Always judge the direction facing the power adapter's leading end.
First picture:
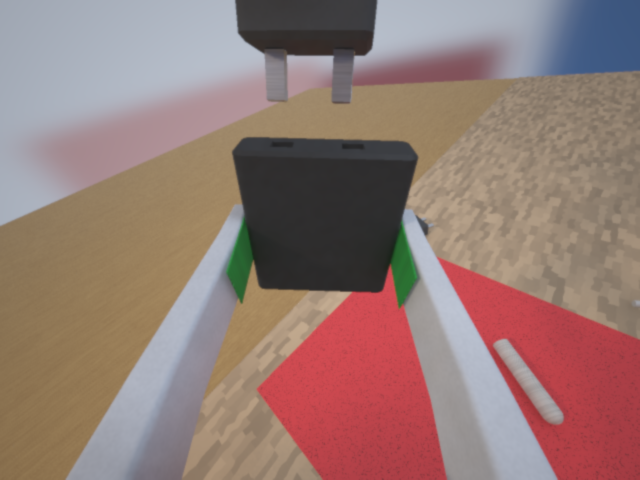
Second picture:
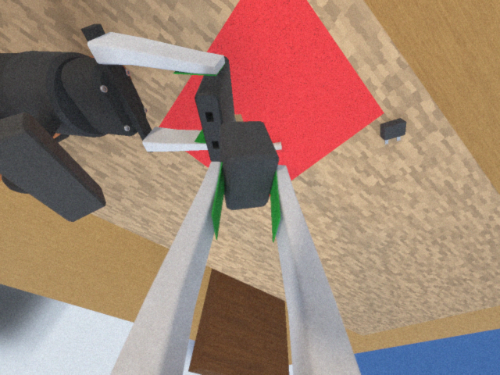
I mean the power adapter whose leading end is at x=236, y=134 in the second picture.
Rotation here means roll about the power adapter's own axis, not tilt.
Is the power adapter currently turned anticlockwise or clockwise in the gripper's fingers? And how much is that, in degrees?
Anticlockwise, 3 deg

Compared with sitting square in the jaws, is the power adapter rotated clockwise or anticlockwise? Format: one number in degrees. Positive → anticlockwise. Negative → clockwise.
3
